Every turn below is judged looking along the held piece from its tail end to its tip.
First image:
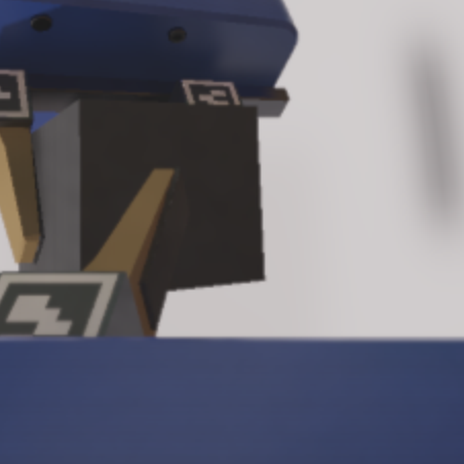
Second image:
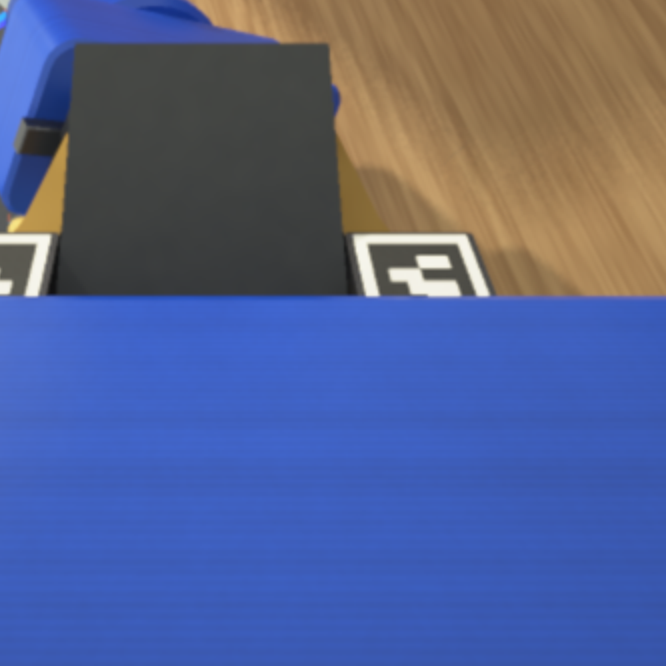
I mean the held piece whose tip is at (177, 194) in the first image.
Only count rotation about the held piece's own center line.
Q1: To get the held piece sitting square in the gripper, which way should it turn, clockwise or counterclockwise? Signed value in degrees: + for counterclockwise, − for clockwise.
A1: 0
